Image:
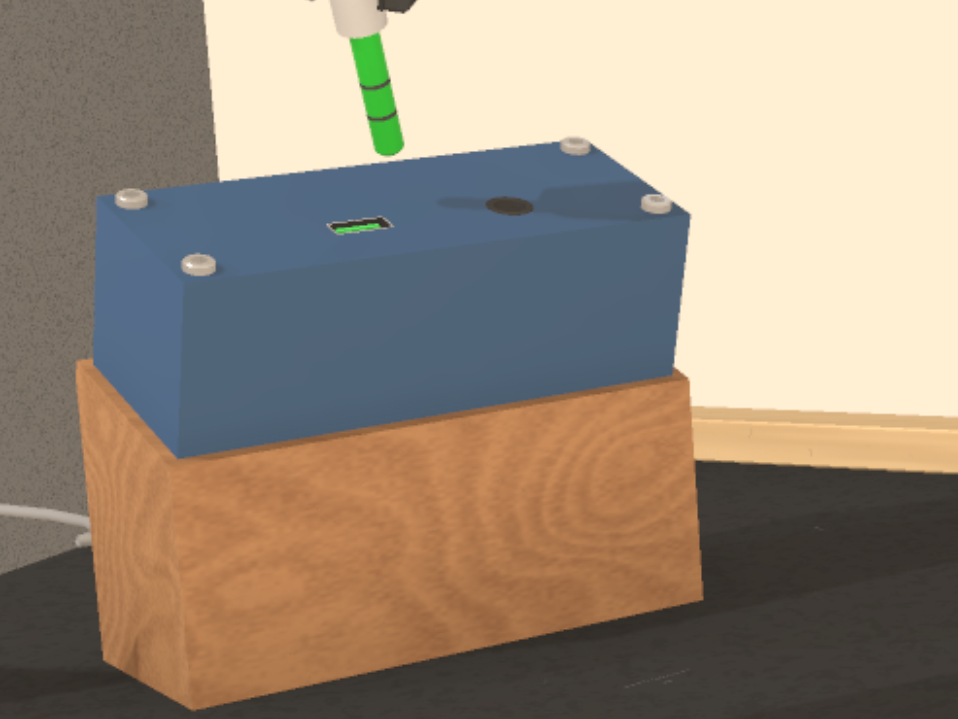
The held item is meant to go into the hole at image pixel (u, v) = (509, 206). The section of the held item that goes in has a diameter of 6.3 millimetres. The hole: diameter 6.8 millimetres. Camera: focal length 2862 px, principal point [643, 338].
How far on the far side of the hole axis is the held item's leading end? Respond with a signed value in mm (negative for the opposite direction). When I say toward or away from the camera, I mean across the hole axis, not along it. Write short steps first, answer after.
Tip at [390, 150], hole at [509, 206]
Gap along the axis ≈ 11.8 mm
Pushed straight in, it lands at [386, 202]
Its miss has a component of 6.4 px to the near side
Scale that way ≈ 1.79 px/mm
Offset = 6.4 / 1.79 = 3.6 mm
So: -3.6
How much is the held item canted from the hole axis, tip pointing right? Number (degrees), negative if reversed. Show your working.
Tip at [390, 150]
30 mm back along its center line: [362, 25]
If it were straight, that would be at [399, 14]
The difference has a component of 35.8 px left
At about 4.93 px/mm, that's 35.8 / 4.93 = 7.3 mm
Its back end leans asin(7.3 / 30) = 14° that way, so its tip points right
So: 14
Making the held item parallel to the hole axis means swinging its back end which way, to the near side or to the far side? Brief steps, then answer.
If it were straight, the held item would be seen about 69° from end-on
It's seen about 60° from end-on
Its back end leans 69 - 60 = 9° to the near side, so its tip points to the far side
So: Far side
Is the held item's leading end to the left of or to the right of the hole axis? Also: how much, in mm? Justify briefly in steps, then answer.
Tip at [390, 150], hole at [509, 206]
Gap along the axis ≈ 11.8 mm
Pushed straight in, it lands at [386, 202]
Its miss has a component of 122.7 px left
Scale that way ≈ 4.74 px/mm
Offset = 122.7 / 4.74 = 25.9 mm
So: Left, 25.9 mm
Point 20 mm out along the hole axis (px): [517, 118]
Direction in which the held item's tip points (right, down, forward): [0.14, 0.81, 0.57]
